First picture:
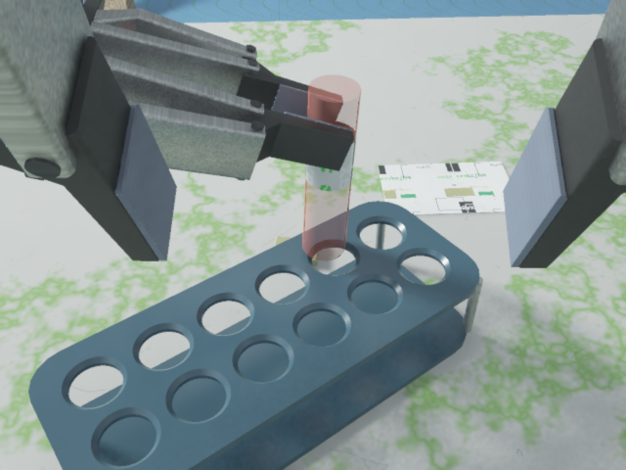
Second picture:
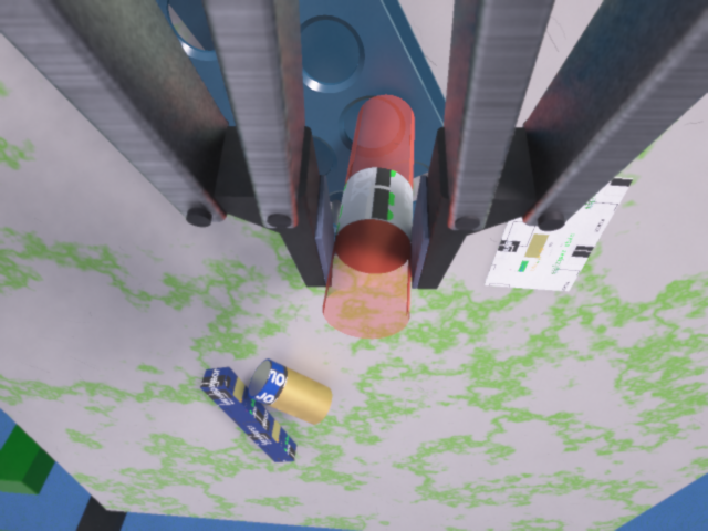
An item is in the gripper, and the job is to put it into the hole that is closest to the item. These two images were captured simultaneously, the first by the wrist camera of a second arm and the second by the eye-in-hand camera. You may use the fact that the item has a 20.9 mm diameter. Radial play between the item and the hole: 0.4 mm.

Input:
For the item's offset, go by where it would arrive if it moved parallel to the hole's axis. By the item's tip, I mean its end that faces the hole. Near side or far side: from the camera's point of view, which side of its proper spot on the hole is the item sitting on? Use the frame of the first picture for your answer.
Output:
Far side
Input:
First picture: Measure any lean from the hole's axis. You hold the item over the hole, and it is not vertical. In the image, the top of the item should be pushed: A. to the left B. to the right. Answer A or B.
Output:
A
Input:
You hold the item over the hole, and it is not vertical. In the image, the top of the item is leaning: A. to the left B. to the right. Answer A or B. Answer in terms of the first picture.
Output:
B
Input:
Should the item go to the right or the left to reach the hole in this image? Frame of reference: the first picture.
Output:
The right
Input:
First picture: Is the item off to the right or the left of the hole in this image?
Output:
The left
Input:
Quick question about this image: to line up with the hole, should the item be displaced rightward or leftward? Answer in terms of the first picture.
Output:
It should be displaced rightward.
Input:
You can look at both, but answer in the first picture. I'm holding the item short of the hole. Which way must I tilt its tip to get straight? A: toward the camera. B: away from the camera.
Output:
A
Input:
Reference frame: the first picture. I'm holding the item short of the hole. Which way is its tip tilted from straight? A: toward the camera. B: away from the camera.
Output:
B
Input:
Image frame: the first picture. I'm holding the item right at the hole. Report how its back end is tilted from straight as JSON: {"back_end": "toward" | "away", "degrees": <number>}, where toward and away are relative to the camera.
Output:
{"back_end": "toward", "degrees": 2}
